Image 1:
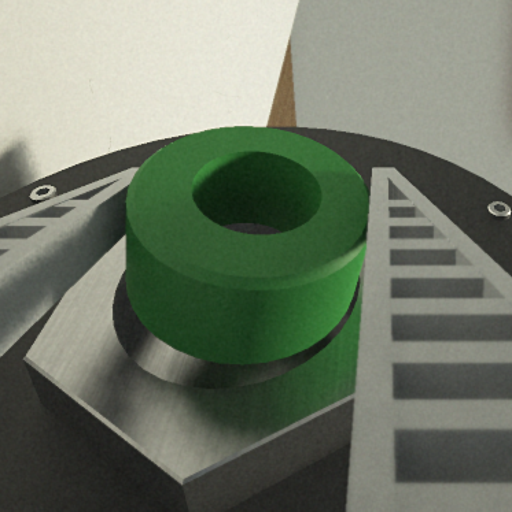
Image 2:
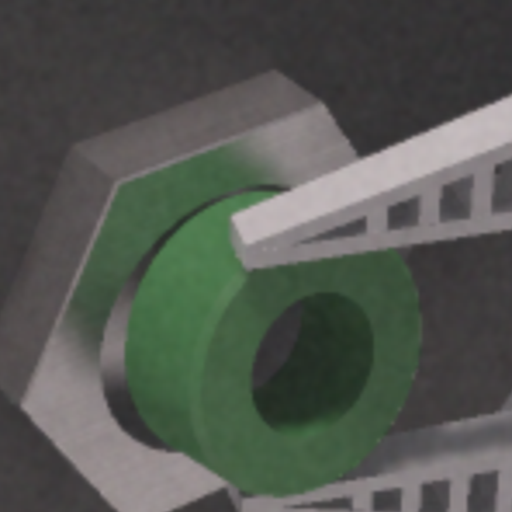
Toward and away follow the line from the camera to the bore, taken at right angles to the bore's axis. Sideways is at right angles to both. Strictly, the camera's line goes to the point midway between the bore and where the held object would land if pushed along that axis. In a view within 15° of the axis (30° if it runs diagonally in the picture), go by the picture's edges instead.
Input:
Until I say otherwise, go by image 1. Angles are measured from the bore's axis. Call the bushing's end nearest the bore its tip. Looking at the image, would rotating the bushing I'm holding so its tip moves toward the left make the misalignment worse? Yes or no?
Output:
Yes

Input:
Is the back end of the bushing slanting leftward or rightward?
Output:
It slants rightward.

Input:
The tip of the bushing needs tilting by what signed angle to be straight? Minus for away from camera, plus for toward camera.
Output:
+3.2°

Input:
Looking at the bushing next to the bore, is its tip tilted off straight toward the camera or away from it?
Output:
Its tip is tilted off away from the camera.

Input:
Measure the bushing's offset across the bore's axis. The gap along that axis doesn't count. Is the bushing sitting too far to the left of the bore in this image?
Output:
No

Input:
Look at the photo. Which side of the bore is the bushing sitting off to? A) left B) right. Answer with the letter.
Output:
B
